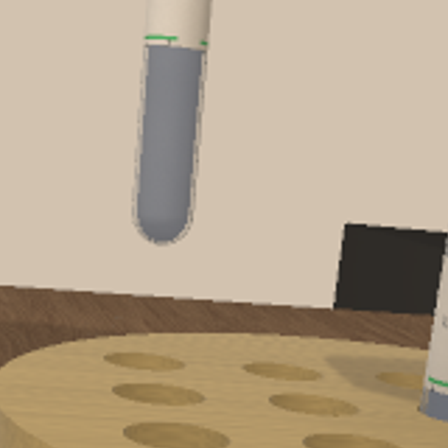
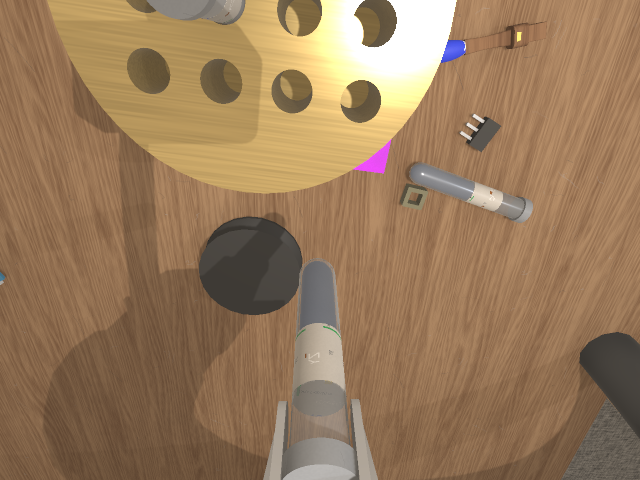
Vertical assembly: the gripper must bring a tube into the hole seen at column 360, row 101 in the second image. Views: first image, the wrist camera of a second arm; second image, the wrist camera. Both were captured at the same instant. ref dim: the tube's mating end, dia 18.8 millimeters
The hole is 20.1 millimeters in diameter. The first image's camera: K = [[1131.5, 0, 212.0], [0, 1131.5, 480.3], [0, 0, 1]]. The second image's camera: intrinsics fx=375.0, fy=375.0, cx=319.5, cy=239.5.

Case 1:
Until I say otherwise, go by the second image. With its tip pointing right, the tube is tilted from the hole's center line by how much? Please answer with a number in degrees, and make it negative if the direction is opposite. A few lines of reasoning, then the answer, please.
Tip at x=317, y=266
50 mm back along its center line: x=318, y=329
If it were straight, that would be at x=317, y=327
The difference has a component of 0.2 px right
At about 2.33 px/mm, that's 0.2 / 2.33 = 0.1 mm
Its tail end leans asin(0.1 / 50) = 0° that way
So: 0

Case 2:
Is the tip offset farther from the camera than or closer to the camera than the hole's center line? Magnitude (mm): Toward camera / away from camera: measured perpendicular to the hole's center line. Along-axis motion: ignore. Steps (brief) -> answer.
The second image: tip at x=317, y=266, hole at x=360, y=101
The first image: tip at x=160, y=244, hole at x=144, y=361
Let g be the gap along the axis, d the offset away from the second image's camera, and s the offset to the right in the second image
s ≈ -35.1 mm
In the second image it looks 49.2 mm out along the axis: 0.17 g + 0.83 d + 0.53 s = 49.2
In the first image it looks 36.1 mm out along the axis: 0.98 g + 0.18 d - 0.08 s = 36.1
Solving: g = 19.7 mm, d = 77.7 mm
So: 77.7 mm farther

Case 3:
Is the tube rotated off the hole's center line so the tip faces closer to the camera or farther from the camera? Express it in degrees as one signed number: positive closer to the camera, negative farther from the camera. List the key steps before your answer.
If it were straight, the tube would be seen about 31° from end-on
It's seen about 33° from end-on
Its tail end leans 33 - 31 = 2° farther from the camera, so its tip points closer to the camera
So: +2
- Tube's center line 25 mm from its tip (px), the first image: x=166, y=160
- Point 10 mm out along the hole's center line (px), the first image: x=148, y=320
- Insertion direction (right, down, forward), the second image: [-0.01, -0.46, 0.89]
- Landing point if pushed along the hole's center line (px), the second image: x=317, y=249
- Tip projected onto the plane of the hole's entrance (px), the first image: x=154, y=309

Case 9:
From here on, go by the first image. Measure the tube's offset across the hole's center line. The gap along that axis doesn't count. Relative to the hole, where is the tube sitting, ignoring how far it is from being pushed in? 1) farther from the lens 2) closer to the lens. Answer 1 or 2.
1

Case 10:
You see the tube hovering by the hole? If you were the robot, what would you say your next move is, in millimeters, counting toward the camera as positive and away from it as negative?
+85.2 mm
